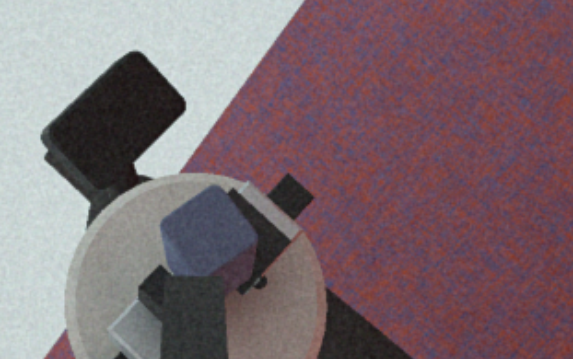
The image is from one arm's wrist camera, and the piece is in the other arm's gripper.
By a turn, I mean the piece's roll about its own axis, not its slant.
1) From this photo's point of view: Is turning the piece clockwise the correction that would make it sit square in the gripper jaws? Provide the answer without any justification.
no
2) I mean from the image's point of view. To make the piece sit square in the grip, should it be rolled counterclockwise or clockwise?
counterclockwise
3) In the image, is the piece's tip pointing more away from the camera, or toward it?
toward
